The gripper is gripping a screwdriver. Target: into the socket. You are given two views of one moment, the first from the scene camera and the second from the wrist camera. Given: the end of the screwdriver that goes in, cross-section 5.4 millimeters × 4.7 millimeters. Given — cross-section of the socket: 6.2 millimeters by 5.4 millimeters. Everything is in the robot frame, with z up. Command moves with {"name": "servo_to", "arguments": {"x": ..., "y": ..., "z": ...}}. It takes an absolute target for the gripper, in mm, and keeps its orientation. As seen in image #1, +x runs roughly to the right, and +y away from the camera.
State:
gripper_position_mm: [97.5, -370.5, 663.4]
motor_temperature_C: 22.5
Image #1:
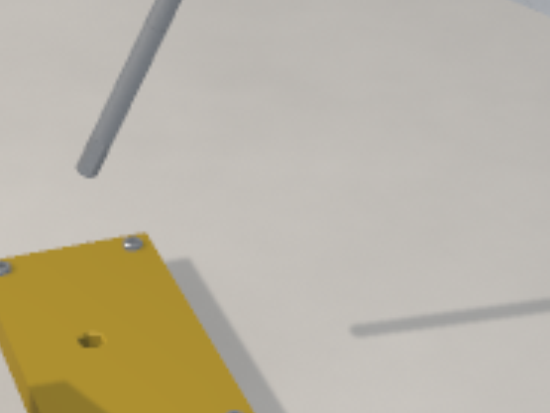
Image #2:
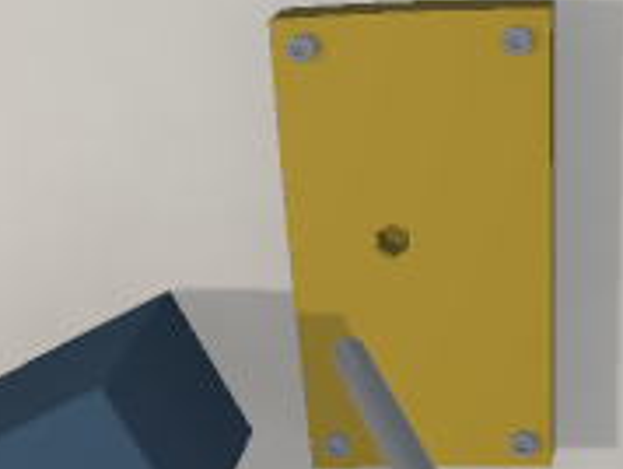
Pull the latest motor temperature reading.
22.5 C
